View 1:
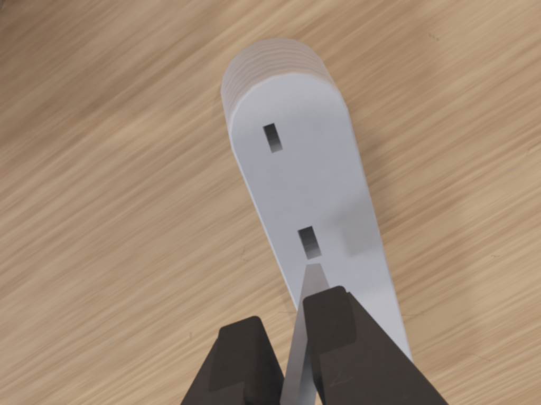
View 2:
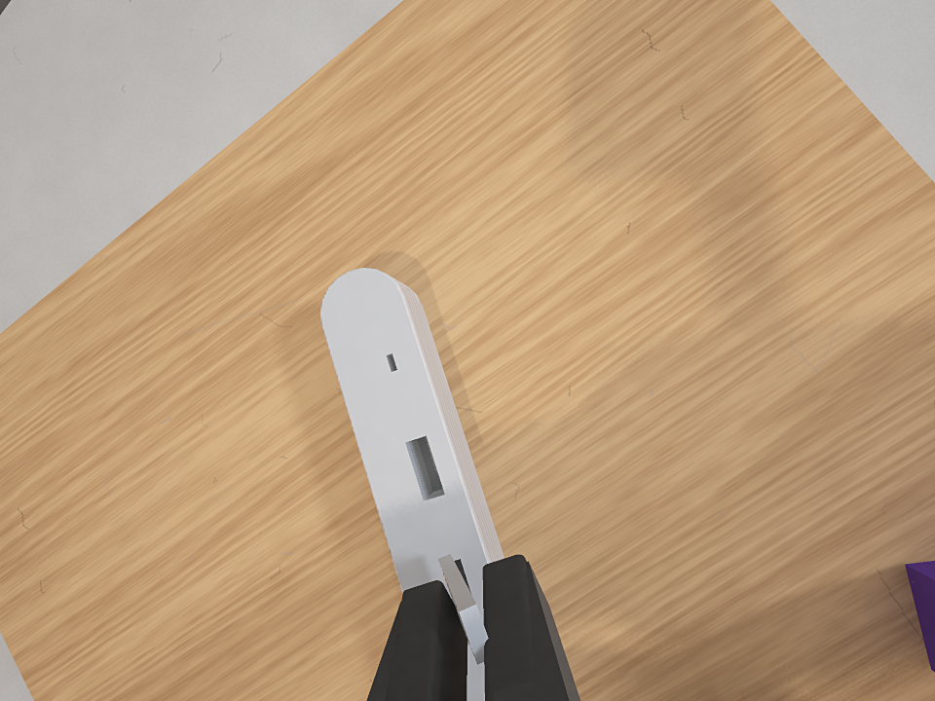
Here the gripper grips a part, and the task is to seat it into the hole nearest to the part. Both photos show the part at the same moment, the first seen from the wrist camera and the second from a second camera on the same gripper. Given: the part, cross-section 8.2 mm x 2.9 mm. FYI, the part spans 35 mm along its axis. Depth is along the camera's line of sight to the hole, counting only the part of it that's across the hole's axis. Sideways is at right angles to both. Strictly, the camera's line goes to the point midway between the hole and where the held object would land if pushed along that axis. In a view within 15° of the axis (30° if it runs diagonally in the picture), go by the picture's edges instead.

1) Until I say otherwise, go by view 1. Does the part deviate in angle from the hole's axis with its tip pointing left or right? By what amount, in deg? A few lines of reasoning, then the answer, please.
Tip at [318, 277]
20 mm back along its center line: [305, 359]
If it were straight, that would be at [342, 352]
The difference has a component of 37.7 px left
At about 5.61 px/mm, that's 37.7 / 5.61 = 6.7 mm
Its back end leans asin(6.7 / 20) = 20° that way, so its tip points right
=> 20° right
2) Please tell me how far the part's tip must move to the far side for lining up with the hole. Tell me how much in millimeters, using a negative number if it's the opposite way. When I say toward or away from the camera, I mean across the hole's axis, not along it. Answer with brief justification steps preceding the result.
View 1: tip at [318, 277], hole at [309, 243]
View 2: tip at [450, 574], hole at [459, 578]
Let g be the gap along the axis, d the offset away from view 1's camera, and s the offset to the right in view 1
s ≈ -0.4 mm
In view 1 it looks 7.3 mm out along the axis: 0.64 g + 0.77 d = 7.3
In view 2 it looks 0.2 mm out along the axis: 0.4 g - 0.67 d + 0.62 s = 0.2
Solving: g = 7.1 mm, d = 3.6 mm
=> -3.6
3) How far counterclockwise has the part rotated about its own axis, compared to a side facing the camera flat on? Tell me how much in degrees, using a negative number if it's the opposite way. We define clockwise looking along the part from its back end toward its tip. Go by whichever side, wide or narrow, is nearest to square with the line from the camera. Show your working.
Across its tip, its midline runs from [312, 278] to [325, 277]
Square to the camera, that would run from [311, 276] to [326, 279]
So it's rolled about 23° counterclockwise
=> 23
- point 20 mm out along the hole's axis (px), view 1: [331, 310]
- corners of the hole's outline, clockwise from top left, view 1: [297, 230], [312, 225], [322, 255], [307, 260]
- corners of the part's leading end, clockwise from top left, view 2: [438, 558], [450, 553], [463, 590], [450, 595]
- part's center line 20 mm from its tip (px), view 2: [463, 603]
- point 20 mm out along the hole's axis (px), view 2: [440, 618]
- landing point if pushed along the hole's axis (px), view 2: [456, 563]
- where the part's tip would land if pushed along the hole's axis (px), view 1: [312, 256]
